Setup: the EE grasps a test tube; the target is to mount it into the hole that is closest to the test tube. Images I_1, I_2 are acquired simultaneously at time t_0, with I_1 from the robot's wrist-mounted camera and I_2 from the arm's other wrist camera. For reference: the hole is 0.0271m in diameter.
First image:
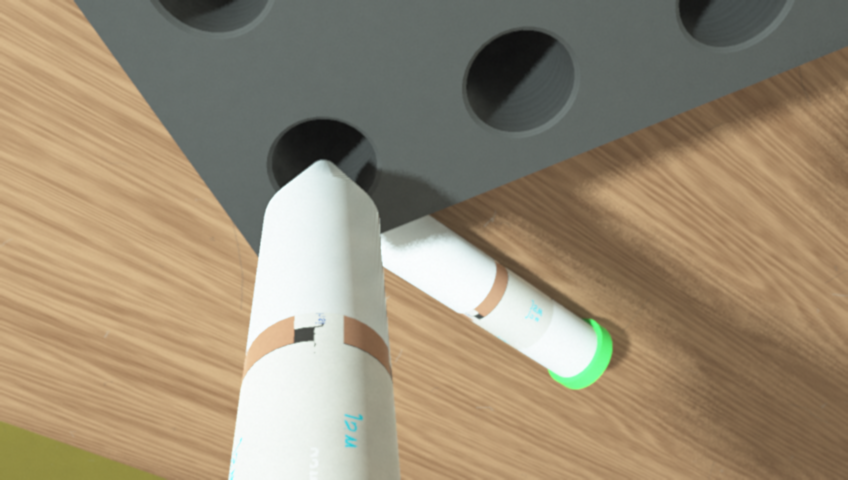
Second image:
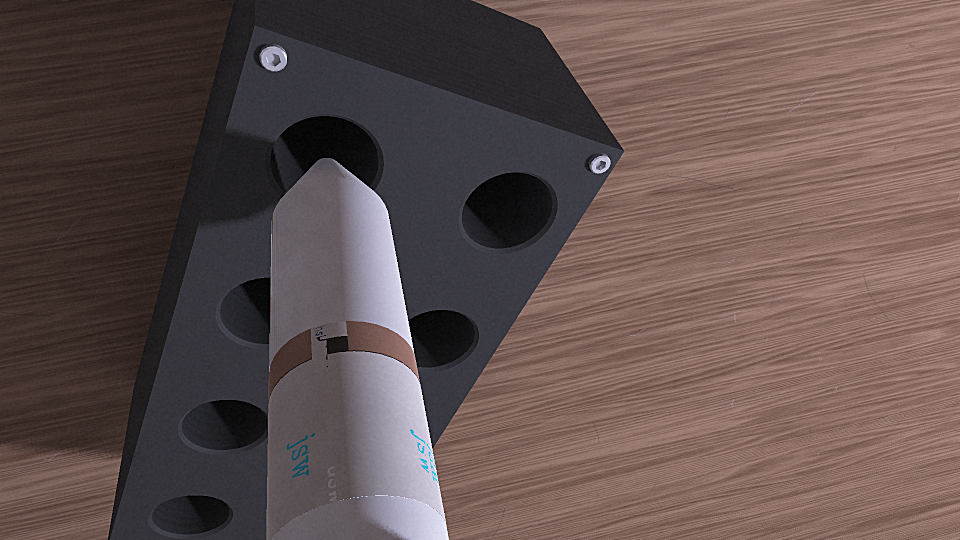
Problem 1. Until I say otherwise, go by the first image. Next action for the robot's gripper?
It's lined up and straight, so push it straight in.
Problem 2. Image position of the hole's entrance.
(324, 168)
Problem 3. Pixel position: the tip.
(323, 171)
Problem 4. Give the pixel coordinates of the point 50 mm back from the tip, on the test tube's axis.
(320, 299)
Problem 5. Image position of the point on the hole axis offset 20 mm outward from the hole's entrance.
(322, 211)
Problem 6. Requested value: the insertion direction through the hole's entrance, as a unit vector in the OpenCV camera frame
[-0.09, -0.58, 0.81]
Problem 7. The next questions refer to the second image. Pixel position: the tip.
(326, 169)
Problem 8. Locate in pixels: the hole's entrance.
(325, 165)
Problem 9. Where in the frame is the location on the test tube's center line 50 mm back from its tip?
(338, 303)
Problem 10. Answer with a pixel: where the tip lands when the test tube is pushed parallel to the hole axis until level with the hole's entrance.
(326, 165)
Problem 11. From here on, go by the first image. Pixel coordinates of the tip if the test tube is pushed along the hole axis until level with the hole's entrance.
(324, 168)
